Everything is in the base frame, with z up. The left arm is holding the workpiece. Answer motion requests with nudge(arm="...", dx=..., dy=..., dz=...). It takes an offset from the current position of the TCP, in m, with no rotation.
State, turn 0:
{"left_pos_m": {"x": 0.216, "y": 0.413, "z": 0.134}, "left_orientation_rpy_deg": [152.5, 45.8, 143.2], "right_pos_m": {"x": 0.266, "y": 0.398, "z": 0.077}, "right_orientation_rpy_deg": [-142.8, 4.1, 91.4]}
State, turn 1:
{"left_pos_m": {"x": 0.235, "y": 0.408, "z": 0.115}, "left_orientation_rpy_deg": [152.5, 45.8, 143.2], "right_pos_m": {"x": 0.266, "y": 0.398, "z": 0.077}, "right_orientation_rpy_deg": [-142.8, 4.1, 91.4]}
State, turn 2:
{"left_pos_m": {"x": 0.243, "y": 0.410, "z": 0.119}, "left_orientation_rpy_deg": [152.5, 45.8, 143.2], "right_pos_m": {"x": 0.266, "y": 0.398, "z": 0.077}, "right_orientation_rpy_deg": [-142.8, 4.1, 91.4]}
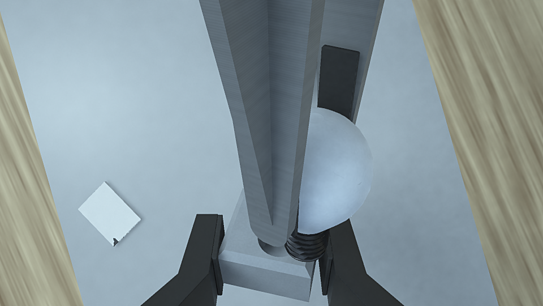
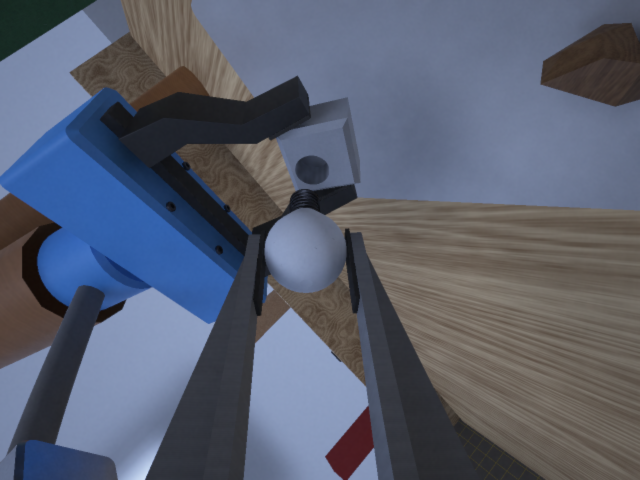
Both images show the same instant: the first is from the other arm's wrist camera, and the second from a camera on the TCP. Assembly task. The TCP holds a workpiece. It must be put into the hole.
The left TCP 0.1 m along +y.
nudge(arm="left", dx=0.000, dy=0.100, dz=0.000)
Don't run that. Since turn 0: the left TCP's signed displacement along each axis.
{"x": 0.027, "y": -0.003, "z": -0.015}
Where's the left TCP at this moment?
{"x": 0.243, "y": 0.410, "z": 0.119}
